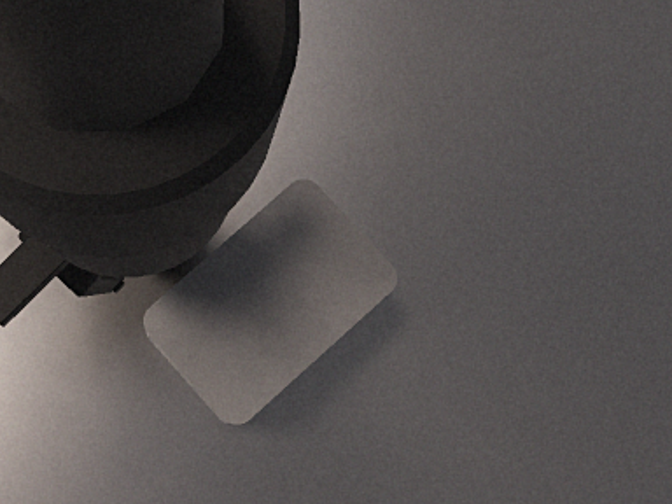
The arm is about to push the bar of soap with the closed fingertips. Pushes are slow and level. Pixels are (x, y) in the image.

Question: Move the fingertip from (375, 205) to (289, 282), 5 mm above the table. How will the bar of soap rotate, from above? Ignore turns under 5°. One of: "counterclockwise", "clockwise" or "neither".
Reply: neither
